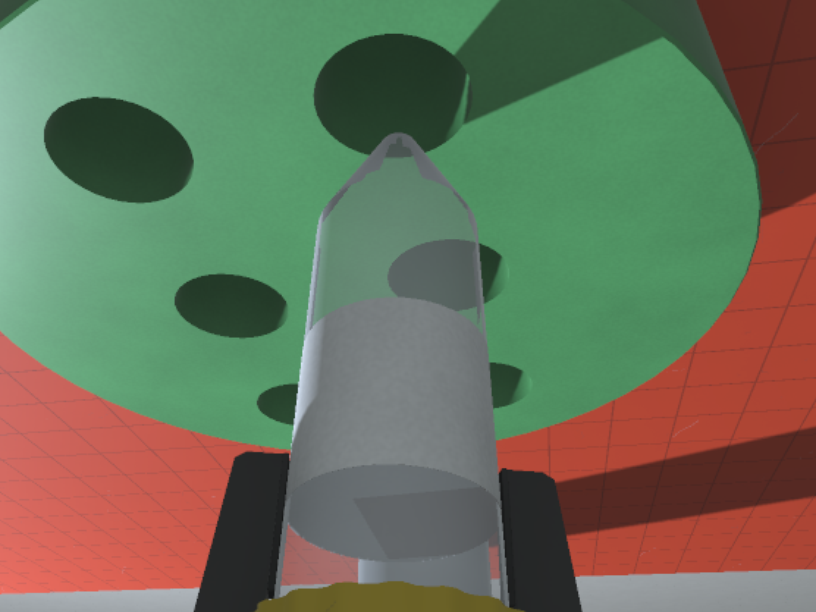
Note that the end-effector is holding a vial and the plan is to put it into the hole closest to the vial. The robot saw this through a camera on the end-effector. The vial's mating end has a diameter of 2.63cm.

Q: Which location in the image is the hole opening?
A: (392,101)
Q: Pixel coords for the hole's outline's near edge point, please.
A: (392,33)
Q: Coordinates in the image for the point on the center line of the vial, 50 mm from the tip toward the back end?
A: (394,367)
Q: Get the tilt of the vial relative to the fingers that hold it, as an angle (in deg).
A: 7.2°
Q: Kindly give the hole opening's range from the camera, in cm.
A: 14.0 cm
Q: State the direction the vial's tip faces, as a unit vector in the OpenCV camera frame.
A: [0.04, -0.74, 0.67]
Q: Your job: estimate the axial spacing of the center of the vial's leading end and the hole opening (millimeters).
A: 1.6 mm
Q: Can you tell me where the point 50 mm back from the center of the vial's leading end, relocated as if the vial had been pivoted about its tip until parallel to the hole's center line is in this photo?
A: (398,387)
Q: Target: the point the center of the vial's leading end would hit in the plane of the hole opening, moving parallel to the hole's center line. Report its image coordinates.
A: (398,141)
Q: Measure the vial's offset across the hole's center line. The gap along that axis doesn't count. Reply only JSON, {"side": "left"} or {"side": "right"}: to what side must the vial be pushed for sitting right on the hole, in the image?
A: {"side": "left"}
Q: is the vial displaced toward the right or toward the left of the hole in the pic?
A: toward the right
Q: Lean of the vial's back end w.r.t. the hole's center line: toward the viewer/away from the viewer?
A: Toward
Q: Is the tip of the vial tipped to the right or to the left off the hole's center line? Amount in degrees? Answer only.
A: Right, 0.6°
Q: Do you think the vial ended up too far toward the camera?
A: No
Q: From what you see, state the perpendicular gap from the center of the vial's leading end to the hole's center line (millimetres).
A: 9.6 mm
